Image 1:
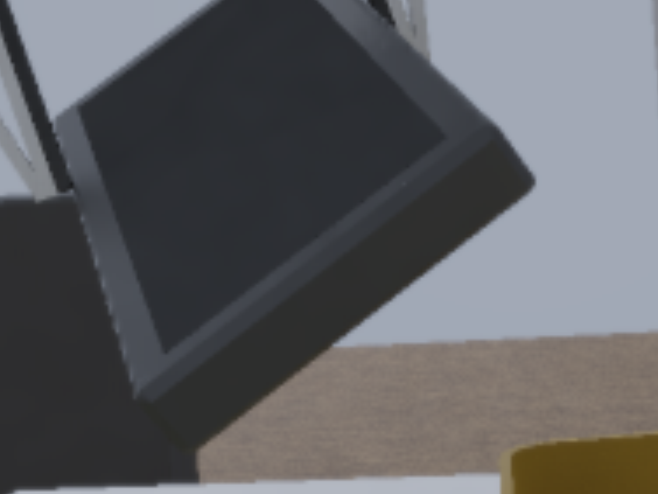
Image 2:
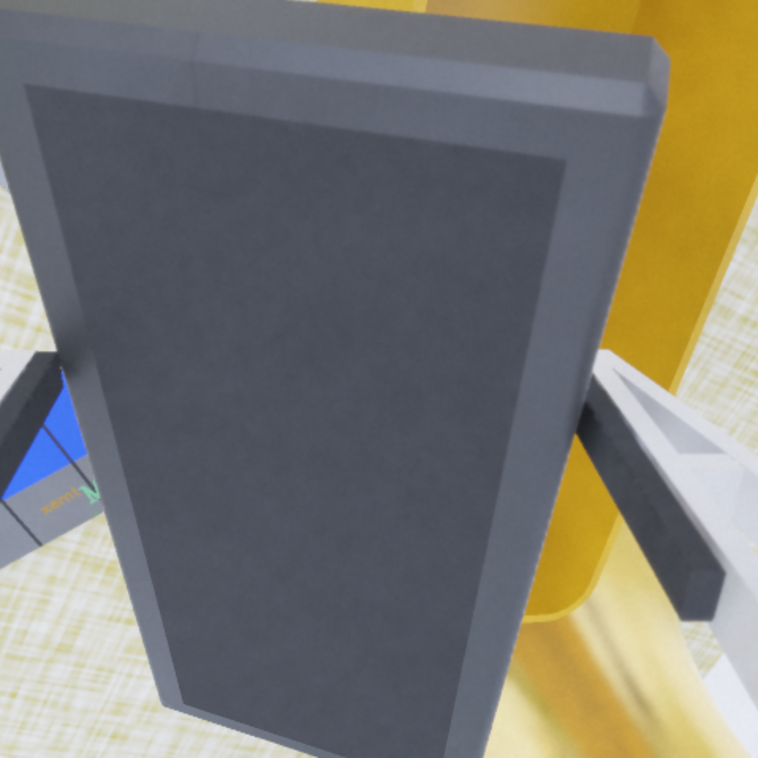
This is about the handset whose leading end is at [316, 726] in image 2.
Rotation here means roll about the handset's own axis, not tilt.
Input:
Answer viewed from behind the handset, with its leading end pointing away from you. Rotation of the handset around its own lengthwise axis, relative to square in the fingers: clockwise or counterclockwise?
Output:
clockwise

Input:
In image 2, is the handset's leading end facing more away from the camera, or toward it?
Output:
away
